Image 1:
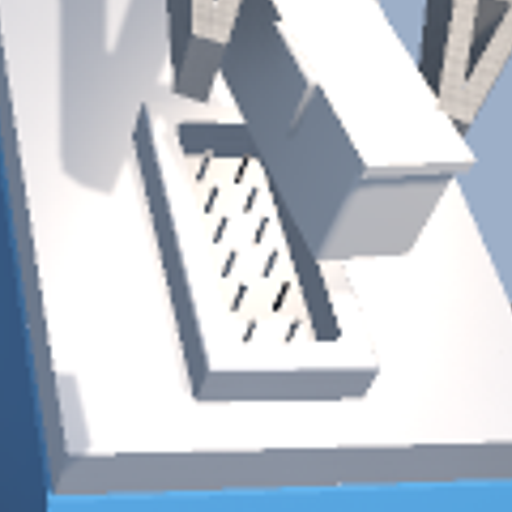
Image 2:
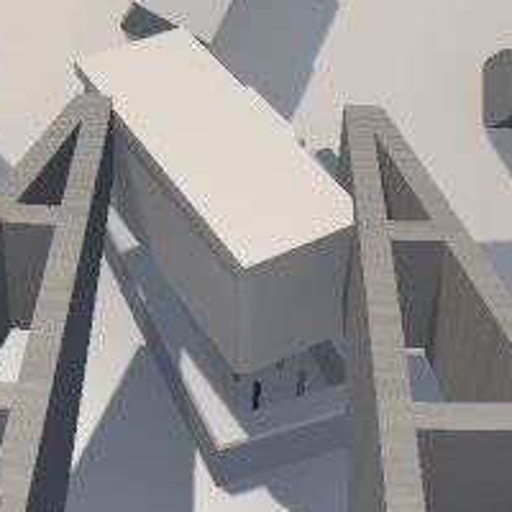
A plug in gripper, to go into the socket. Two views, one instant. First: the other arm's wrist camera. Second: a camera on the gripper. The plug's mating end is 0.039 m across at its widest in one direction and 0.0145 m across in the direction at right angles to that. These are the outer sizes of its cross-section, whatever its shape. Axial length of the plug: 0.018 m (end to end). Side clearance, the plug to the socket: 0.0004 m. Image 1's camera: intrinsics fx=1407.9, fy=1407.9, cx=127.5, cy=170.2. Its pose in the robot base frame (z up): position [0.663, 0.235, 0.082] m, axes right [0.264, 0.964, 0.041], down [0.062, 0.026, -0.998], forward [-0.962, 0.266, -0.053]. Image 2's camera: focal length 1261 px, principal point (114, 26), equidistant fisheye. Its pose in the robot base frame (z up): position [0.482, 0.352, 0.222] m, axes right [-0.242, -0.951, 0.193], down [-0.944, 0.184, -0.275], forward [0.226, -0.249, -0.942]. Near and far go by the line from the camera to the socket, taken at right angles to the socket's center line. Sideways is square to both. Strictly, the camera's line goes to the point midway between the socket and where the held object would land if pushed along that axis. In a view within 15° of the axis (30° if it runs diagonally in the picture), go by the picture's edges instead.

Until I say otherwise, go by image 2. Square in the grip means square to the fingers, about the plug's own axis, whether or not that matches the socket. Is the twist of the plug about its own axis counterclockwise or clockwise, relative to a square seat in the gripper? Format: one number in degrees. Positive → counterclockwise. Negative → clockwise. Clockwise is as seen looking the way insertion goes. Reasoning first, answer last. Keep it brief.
Across its leading end, its midline runs from (157, 270) to (262, 229)
Square in the fingers, that would run from (150, 247) to (271, 250)
So it's rolled about 31° counterclockwise
Answer: +31

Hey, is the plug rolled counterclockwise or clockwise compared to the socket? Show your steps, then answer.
Across its leading end, its midline runs from (157, 270) to (262, 229)
Matched to the socket, that would run from (153, 264) to (266, 233)
So it's rolled about 8° counterclockwise
Answer: Counterclockwise

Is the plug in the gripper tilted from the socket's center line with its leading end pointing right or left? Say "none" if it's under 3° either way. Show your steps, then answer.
Leading end at (210, 249)
10 mm back along its center line: (210, 186)
If it were straight, that would be at (212, 185)
The difference has a component of 1.9 px left
At about 8.68 px/mm, that's 1.9 / 8.68 = 0.2 mm
Its back end leans asin(0.2 / 10) = 1° that way, so its leading end points right
Answer: none

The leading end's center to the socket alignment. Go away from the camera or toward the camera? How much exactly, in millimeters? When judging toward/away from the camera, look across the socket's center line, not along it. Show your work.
Image 2: leading end at (210, 249), socket at (234, 288)
Image 1: leading end at (306, 150), socket at (254, 225)
Let g be the gap along the axis, d the offset away from image 2's camera, and s the offset to the right in image 2
s ≈ -3.2 mm
In image 2 it looks 4.7 mm out along the axis: 0.72 g + 0.7 d + 0.01 s = 4.7
In image 1 it looks 12.0 mm out along the axis: 0.71 g - 0.7 d - 0.08 s = 12.0
Solving: g = 11.5 mm, d = -5.1 mm
Answer: Away, 5.1 mm

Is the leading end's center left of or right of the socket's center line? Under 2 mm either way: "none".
Left

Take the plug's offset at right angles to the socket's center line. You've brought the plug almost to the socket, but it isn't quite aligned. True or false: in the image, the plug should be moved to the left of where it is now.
False

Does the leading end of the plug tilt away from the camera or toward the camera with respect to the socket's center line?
Away
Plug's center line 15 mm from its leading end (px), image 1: (344, 66)
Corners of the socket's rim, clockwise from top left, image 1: (174, 121), (272, 124), (344, 341), (232, 342)
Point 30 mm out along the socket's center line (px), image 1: (321, 63)
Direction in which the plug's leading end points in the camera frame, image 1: [-0.24, 0.70, 0.68]
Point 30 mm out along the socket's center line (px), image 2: (243, 100)
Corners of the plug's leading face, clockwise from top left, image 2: (87, 176), (186, 141), (350, 330), (239, 379)
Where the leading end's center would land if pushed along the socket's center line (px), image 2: (208, 316)
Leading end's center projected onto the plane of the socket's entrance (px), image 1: (281, 207)

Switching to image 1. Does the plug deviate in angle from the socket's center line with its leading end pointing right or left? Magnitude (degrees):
Left, 1°

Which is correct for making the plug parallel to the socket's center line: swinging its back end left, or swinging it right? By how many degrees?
Left, 1°
